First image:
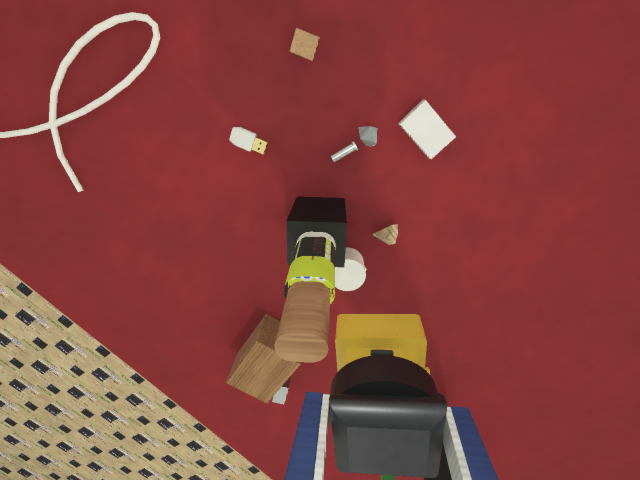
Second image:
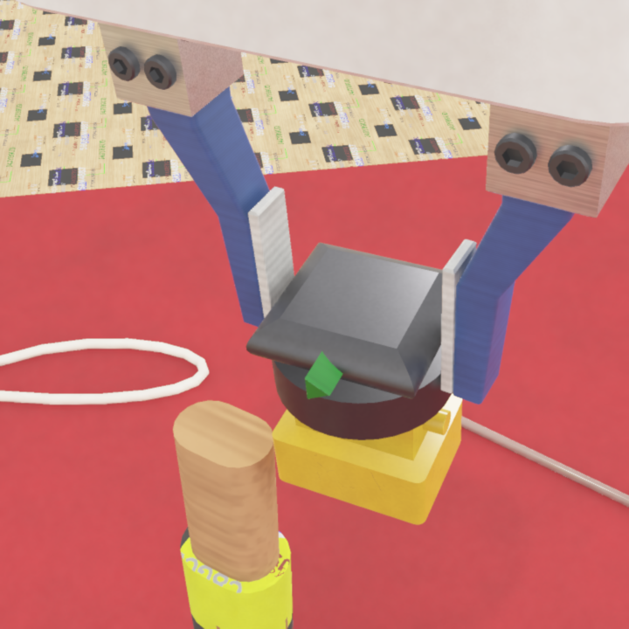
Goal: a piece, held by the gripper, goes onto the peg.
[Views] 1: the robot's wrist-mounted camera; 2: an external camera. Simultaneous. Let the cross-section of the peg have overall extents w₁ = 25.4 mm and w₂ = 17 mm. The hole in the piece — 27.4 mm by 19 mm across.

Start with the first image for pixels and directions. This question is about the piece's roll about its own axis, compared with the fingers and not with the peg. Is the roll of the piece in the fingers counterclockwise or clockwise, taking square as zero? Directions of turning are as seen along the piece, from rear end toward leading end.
counterclockwise
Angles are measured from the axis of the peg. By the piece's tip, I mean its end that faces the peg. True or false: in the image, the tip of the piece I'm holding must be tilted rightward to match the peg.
False
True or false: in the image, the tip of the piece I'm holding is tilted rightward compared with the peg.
True
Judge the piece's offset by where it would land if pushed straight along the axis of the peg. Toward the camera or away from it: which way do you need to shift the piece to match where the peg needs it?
Away
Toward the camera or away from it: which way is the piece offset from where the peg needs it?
Toward
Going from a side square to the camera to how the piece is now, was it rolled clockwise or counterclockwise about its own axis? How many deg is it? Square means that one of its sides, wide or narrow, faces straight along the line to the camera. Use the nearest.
clockwise, 3 deg
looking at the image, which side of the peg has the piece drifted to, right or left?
right
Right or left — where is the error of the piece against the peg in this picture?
Right
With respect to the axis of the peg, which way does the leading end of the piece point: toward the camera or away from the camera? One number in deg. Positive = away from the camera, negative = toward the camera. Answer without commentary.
-3
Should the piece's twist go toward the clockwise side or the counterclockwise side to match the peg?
clockwise
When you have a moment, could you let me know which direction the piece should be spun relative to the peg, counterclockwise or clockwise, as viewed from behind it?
Clockwise
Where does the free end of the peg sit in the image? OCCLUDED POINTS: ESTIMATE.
[301, 348]
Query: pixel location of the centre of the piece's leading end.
[378, 337]
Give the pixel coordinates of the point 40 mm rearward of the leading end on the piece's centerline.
[385, 422]
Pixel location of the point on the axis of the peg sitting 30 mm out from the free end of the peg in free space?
[293, 403]
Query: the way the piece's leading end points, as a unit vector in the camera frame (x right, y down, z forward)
[0.11, -0.43, 0.90]
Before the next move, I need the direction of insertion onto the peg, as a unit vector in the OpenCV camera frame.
[0.05, -0.39, 0.92]
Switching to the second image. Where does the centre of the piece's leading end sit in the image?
[370, 458]
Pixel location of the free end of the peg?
[223, 432]
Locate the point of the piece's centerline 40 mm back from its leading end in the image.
[362, 331]
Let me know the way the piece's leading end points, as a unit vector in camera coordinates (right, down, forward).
[0.08, 0.74, 0.67]
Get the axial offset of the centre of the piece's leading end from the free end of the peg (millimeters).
1.7 mm
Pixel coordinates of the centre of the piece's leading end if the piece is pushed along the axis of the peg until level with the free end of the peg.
[370, 463]
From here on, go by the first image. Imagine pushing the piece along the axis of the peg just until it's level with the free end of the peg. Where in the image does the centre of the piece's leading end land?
[377, 335]
